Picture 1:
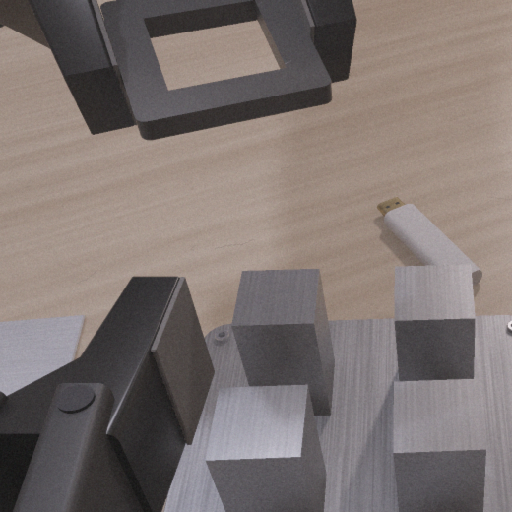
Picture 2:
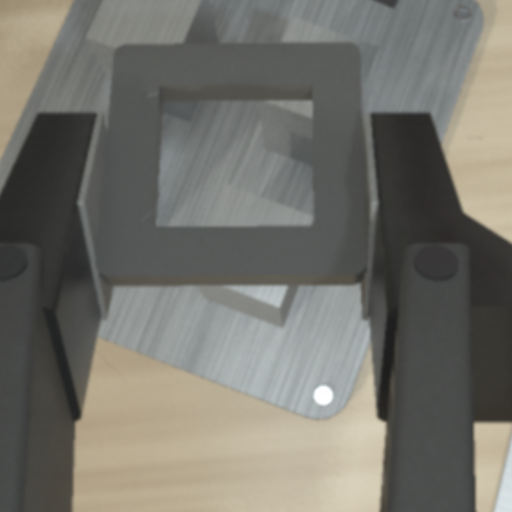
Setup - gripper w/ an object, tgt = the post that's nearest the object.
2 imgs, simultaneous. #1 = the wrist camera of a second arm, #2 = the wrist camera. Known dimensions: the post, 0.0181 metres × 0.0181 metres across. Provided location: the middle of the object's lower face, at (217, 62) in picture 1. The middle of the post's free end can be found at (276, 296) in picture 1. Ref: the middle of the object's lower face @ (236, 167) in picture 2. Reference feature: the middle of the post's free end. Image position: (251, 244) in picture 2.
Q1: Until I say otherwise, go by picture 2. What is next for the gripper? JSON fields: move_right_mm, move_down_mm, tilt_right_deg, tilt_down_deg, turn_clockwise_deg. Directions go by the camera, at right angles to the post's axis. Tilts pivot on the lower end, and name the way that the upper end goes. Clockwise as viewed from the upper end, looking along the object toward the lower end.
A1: {"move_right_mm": -1.0, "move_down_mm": -1.2, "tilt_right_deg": 0, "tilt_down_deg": 10, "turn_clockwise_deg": 21}
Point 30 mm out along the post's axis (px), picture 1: (252, 188)
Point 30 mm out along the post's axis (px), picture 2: (241, 206)
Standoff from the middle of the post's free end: 56.6 mm
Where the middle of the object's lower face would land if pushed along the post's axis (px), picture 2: (256, 250)
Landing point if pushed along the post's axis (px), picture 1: (271, 293)
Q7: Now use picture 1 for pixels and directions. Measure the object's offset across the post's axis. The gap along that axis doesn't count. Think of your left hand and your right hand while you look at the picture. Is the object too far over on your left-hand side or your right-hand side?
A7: It's too far over on the left-hand side.
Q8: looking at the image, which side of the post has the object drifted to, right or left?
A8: left
